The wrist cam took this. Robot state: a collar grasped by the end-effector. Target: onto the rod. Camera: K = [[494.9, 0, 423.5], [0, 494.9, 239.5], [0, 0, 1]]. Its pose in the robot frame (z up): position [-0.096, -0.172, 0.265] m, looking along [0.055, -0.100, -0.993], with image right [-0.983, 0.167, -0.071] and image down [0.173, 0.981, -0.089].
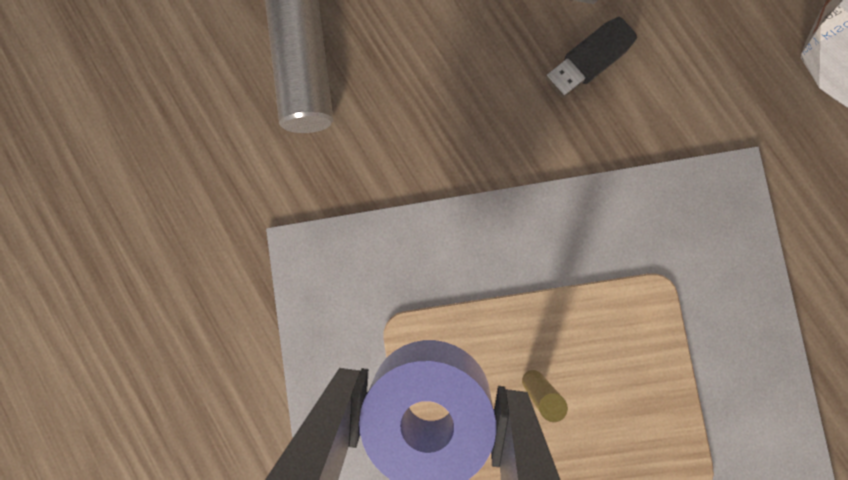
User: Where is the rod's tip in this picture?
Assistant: (553, 407)
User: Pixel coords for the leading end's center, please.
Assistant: (430, 397)
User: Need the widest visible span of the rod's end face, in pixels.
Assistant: 30 px
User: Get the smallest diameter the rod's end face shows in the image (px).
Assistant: 28 px
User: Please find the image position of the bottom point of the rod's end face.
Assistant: (553, 422)
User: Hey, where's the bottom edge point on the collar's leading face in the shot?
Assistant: (431, 454)
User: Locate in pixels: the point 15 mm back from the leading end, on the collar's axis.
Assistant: (428, 419)
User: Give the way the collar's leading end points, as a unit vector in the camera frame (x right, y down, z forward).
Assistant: [0.06, -0.10, 0.99]
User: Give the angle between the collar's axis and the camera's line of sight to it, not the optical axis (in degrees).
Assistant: 23.8°
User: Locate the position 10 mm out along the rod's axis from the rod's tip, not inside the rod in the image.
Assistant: (559, 415)
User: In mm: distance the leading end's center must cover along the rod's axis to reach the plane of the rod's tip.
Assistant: 3.8 mm
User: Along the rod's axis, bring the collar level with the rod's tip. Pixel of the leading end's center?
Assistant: (431, 395)
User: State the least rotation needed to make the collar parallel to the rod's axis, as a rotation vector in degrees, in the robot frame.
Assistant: [11, -1, 0]
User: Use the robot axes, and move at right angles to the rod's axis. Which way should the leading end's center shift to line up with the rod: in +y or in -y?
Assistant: +y
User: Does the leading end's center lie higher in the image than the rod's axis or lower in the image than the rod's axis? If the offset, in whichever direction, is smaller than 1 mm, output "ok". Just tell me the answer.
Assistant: Higher
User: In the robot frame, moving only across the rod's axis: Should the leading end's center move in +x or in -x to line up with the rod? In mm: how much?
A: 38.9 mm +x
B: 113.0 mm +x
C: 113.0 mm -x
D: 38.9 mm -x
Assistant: D
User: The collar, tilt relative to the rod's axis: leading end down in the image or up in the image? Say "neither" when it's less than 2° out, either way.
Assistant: Up
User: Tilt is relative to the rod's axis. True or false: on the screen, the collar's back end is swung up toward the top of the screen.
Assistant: False
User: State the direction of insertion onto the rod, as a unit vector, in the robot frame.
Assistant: [0.00, 0.00, -1.00]
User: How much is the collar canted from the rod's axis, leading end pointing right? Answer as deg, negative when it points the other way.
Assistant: -0.5
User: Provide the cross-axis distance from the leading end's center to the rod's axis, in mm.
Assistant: 40.2 mm
